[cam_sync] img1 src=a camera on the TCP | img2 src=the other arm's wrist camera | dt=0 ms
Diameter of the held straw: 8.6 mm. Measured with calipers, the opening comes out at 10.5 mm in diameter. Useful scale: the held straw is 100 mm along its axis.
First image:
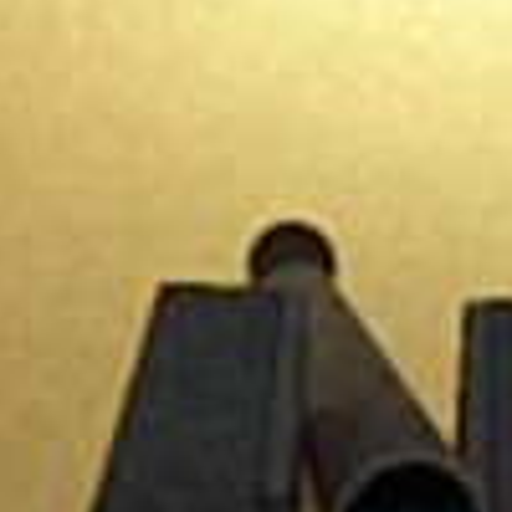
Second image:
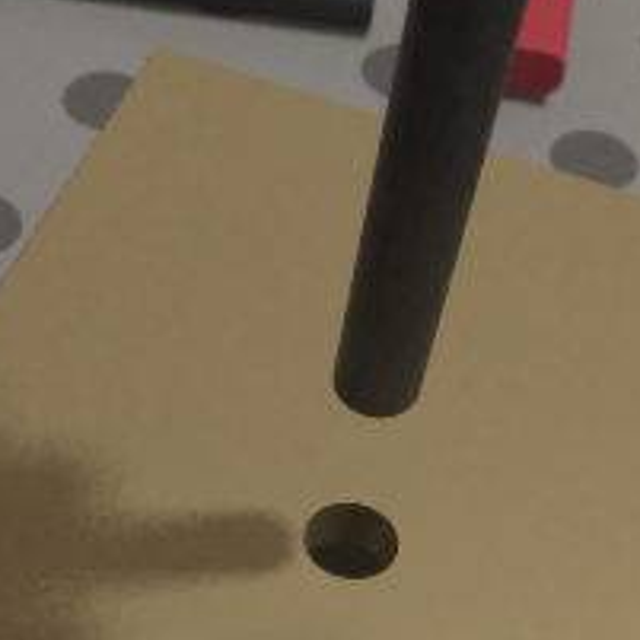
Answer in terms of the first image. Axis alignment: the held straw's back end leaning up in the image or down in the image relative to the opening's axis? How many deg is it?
0 degrees
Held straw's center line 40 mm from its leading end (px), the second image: [450, 74]
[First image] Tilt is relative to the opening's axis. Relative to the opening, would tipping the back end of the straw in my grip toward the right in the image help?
No
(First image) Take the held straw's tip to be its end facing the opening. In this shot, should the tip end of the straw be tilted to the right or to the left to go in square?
It should be tilted to the right.
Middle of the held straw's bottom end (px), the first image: [299, 306]
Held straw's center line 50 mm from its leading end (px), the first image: [337, 383]
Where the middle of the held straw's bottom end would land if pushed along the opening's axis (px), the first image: [310, 277]
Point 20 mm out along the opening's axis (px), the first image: [281, 284]
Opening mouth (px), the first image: [291, 266]
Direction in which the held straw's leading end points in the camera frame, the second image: [-0.07, 0.48, 0.88]
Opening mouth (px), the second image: [351, 540]
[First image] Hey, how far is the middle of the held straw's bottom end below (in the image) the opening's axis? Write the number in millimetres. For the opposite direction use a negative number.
1
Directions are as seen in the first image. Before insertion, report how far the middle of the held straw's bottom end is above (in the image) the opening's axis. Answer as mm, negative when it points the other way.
-1
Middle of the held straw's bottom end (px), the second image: [376, 381]
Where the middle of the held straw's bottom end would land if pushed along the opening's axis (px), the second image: [341, 556]
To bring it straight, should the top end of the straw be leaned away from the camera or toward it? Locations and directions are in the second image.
Lean it 6 degrees away from the camera.
